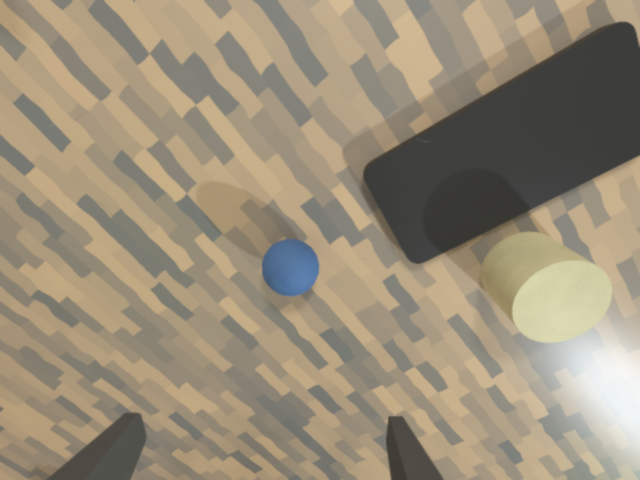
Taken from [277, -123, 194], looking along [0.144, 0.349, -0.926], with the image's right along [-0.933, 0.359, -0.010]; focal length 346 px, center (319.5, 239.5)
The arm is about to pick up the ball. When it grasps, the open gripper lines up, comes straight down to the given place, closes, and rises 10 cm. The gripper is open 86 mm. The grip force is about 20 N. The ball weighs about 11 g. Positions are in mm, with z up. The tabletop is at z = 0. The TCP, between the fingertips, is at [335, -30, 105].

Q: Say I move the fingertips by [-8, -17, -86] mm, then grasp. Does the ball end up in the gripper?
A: Yes

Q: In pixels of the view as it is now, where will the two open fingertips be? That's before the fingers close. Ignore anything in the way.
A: [213, 266] and [366, 268]

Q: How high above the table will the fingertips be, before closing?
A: 19 mm

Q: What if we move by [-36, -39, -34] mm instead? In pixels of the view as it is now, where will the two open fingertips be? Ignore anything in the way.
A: [211, 257] and [431, 260]

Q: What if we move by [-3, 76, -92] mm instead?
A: [274, 381] and [401, 383]

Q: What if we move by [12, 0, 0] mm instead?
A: [115, 433] and [356, 436]

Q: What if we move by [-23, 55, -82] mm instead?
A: [286, 360] and [425, 361]

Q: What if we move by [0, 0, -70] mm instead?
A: [206, 311] and [365, 313]

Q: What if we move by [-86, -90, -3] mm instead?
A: [257, 61] and [625, 63]

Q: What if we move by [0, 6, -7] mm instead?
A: [161, 418] and [388, 421]

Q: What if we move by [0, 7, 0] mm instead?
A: [154, 437] and [392, 440]
